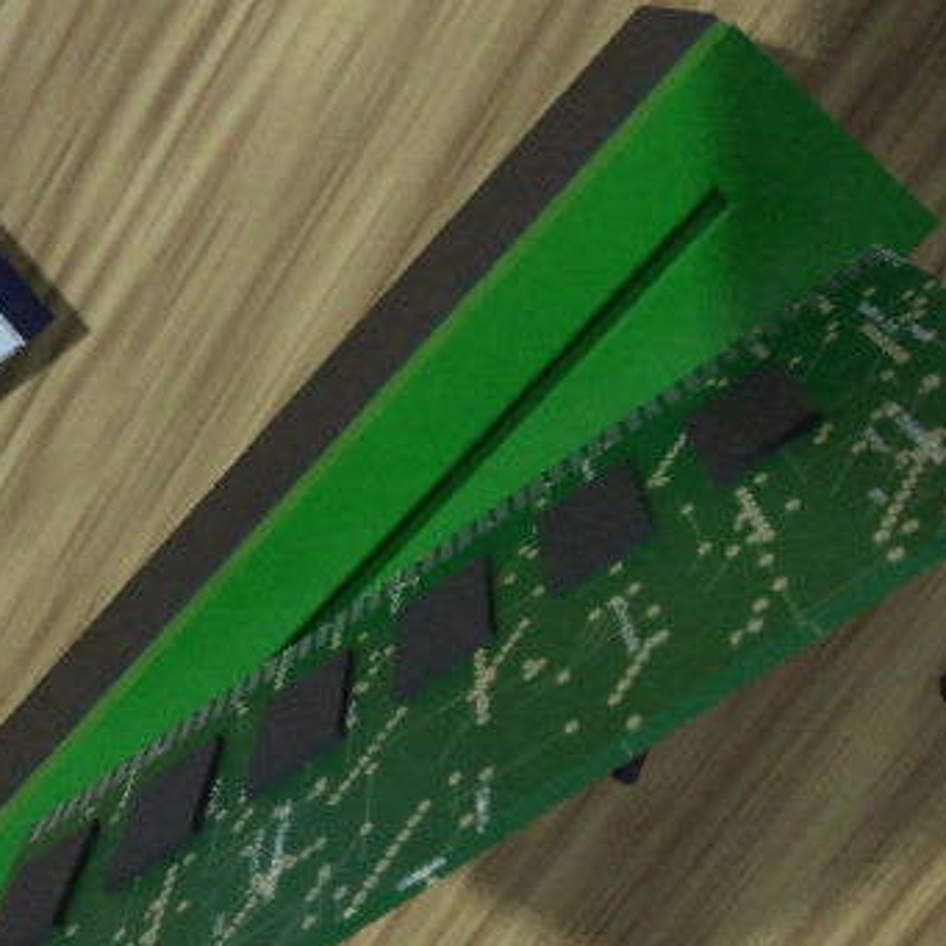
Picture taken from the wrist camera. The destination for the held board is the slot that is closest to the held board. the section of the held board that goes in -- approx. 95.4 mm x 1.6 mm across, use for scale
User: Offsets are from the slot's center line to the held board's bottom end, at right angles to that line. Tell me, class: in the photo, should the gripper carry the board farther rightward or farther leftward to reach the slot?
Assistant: It should carry it farther leftward.
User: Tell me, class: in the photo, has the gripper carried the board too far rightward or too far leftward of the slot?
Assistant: It has carried it too far rightward.
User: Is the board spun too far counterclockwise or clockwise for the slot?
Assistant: Clockwise
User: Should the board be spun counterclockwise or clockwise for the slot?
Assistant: Counterclockwise
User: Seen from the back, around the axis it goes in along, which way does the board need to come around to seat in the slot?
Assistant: Counterclockwise
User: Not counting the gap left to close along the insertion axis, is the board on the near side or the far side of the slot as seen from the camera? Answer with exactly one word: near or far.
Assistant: near
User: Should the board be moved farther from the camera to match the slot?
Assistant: Yes
